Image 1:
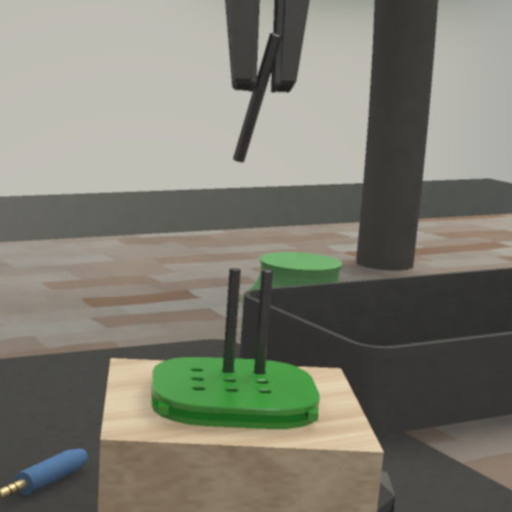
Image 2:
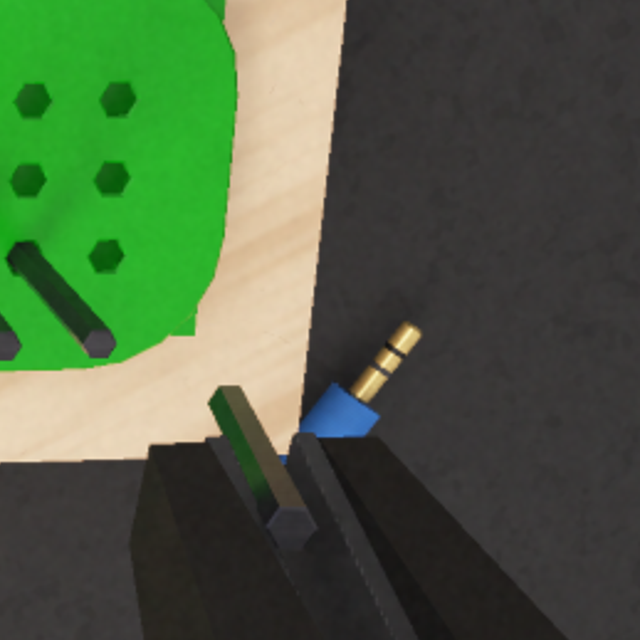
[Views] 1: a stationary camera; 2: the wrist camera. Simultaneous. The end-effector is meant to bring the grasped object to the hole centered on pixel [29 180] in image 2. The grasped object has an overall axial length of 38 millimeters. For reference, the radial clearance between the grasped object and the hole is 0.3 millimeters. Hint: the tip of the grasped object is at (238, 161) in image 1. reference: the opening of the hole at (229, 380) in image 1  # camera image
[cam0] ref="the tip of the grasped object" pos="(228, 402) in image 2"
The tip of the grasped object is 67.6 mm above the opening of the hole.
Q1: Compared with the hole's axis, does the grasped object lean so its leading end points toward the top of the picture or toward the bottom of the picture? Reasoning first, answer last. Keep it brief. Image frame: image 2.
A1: Leading end at (228, 402)
30 mm back along its center line: (276, 497)
If it were straight, that would be at (358, 535)
The difference has a component of 36.4 px toward the top of the picture
At about 12.41 px/mm, that's 36.4 / 12.41 = 2.9 mm
Its back end leans asin(2.9 / 30) = 6° that way, so its leading end points toward the bottom of the picture
Final answer: Down
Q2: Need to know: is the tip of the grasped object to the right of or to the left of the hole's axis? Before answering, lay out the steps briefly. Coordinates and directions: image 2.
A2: Leading end at (228, 402), hole at (29, 180)
Gap along the axis ≈ 67.6 mm
Pushed straight in, it lands at (41, 212)
Its miss has a component of 14.3 px to the right
Scale that way ≈ 8.33 px/mm
Offset = 14.3 / 8.33 = 1.7 mm
Final answer: Right
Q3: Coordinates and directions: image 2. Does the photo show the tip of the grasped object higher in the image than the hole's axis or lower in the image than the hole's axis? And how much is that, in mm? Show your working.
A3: Leading end at (228, 402), hole at (29, 180)
Gap along the axis ≈ 67.6 mm
Pushed straight in, it lands at (41, 212)
Its miss has a component of 32.2 px toward the bottom of the picture
Scale that way ≈ 8.31 px/mm
Offset = 32.2 / 8.31 = 3.9 mm
Final answer: 3.9 mm lower
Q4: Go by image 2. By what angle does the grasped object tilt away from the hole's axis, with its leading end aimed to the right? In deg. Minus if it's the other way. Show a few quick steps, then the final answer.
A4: Leading end at (228, 402)
30 mm back along its center line: (276, 497)
If it were straight, that would be at (358, 535)
The difference has a component of 82.6 px to the left
At about 12.98 px/mm, that's 82.6 / 12.98 = 6.4 mm
Its back end leans asin(6.4 / 30) = 12° that way, so its leading end points to the right
Final answer: +12
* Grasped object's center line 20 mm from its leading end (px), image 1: (257, 95)
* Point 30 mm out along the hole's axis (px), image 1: (236, 286)
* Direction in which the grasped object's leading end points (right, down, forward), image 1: [-0.25, 0.89, 0.38]
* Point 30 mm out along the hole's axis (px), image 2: (97, 248)
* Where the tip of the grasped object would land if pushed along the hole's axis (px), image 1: (223, 376)
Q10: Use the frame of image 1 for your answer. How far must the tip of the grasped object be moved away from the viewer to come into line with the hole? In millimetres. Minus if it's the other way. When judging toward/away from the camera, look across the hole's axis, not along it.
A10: -3.7
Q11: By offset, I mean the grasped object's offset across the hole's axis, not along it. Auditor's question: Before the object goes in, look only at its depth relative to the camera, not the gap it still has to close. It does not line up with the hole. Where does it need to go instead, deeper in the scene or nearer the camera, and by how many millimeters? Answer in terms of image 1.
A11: Nearer the camera, 3.7 mm
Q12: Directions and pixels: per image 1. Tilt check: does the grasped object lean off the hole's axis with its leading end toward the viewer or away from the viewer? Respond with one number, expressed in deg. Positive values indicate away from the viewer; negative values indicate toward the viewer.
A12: +5
